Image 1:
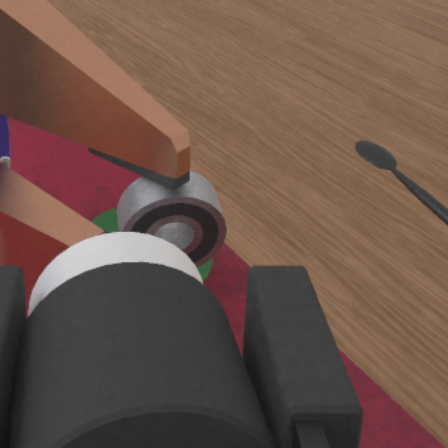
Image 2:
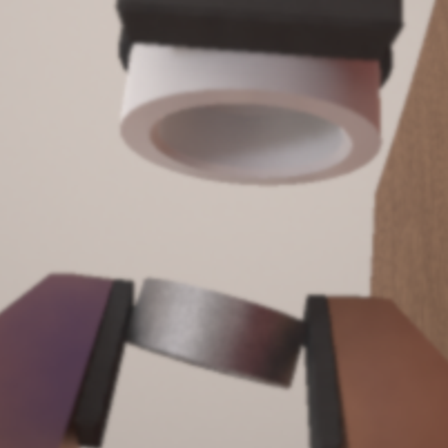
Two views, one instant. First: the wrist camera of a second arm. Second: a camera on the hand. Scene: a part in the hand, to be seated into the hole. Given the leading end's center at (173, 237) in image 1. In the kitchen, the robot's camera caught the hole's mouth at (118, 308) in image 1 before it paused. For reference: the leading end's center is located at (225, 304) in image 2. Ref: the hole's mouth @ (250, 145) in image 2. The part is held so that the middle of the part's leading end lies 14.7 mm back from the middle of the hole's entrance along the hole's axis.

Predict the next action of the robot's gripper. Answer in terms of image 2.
Tilt the part's rear end 12° to the right, pivoting on its leading end. Shift the part 1.3 mm to the right and 11.2 mm toward the viewer. Then guide it straight in.
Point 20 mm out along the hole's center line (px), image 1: (106, 230)
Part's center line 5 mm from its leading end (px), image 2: (212, 348)
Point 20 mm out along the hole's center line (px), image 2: (235, 345)
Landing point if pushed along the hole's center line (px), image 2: (235, 179)
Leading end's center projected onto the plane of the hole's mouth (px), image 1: (192, 295)
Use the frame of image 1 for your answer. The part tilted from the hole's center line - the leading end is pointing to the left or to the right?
Left
